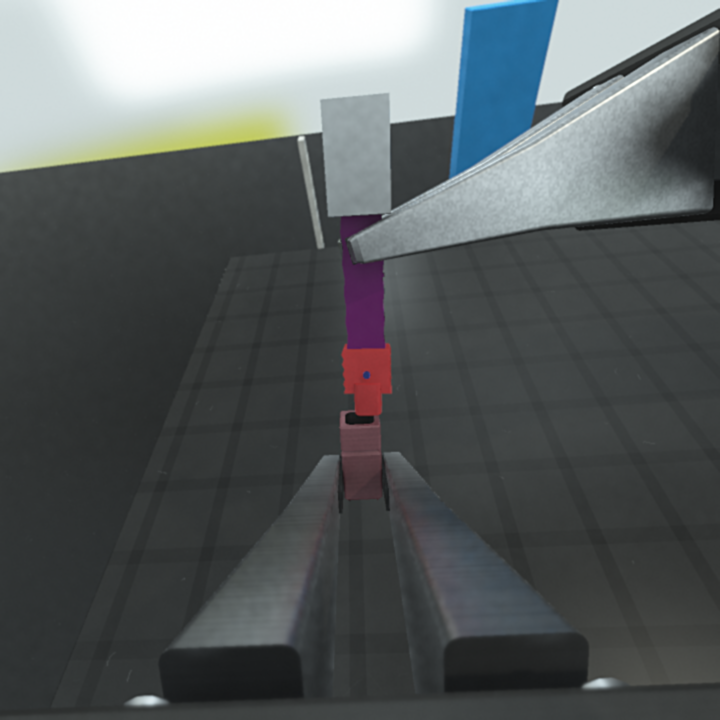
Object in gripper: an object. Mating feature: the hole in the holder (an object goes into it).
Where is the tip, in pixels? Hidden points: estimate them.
(368, 409)

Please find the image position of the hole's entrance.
(359, 417)

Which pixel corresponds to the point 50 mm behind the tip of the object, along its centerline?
(361, 211)

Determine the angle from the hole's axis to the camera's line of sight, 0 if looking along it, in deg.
64°

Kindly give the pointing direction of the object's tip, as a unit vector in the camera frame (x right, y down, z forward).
[0.05, 0.93, 0.37]

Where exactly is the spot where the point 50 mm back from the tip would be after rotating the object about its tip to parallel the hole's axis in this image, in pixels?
(360, 212)

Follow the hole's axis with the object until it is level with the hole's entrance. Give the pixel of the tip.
(369, 416)

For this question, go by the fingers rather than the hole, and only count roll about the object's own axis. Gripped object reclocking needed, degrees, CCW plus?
+18°

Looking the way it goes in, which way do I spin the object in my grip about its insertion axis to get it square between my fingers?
Counterclockwise

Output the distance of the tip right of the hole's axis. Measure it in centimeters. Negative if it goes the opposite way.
0.27

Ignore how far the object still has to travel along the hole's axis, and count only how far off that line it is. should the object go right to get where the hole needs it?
no

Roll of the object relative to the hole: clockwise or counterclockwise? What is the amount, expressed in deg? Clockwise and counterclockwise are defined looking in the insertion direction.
clockwise, 7°

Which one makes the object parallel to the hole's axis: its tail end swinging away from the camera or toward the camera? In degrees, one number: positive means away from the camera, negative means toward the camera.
4

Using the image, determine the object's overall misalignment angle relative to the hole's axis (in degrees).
4°
